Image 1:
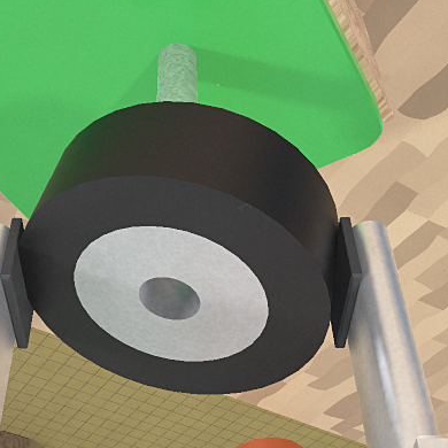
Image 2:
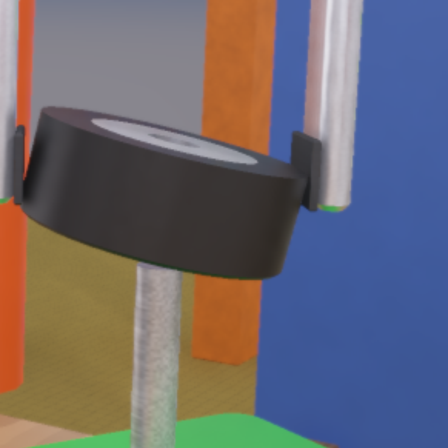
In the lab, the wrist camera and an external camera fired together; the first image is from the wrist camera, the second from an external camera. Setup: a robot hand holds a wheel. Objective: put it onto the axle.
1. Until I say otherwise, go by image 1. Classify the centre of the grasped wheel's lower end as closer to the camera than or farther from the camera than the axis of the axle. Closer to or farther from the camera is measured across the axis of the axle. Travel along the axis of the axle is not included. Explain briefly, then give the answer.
Image 1: leading end at (192, 219), axle at (177, 216)
Image 2: leading end at (148, 237), axle at (159, 265)
Let g be the gap along the axis, d the offset away from image 1's camera, and s the offset to the right in image 1
s ≈ 3.1 mm
In image 1 it looks 0.5 mm out along the axis: 0.7 g + 0.71 d - 0.01 s = 0.5
In image 2 it looks 5.7 mm out along the axis: 0.98 g + 0.19 d - 0.02 s = 5.7
Solving: g = 7.1 mm, d = -6.2 mm
So: Closer
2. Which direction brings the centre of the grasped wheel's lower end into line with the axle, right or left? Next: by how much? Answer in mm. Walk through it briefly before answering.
Leading end at (192, 219), axle at (177, 216)
Gap along the axis ≈ 7.1 mm
Pushed straight on, it lands at (192, 194)
Its miss has a component of 15.4 px right
Scale that way ≈ 4.9 px/mm
Offset = 15.4 / 4.9 = 3.1 mm
So: Left, 3.1 mm
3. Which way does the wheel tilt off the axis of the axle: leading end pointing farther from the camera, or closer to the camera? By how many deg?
Farther, 2°
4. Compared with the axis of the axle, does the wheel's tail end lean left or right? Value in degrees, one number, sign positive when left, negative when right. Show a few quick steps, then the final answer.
Leading end at (192, 219)
20 mm back along its center line: (170, 295)
If it were straight, that would be at (194, 299)
The difference has a component of 23.7 px left
At about 5.64 px/mm, that's 23.7 / 5.64 = 4.2 mm
Its tail end leans asin(4.2 / 20) = 12° that way, so its leading end points right
So: 12
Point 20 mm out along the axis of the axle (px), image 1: (176, 291)
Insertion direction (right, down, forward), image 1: [0.00, -0.71, 0.70]
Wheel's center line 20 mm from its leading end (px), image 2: (173, 144)
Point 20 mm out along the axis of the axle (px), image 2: (163, 172)
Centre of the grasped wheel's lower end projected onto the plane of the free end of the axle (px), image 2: (147, 271)
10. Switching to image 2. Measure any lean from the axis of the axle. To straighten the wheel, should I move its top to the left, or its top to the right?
Top to the left
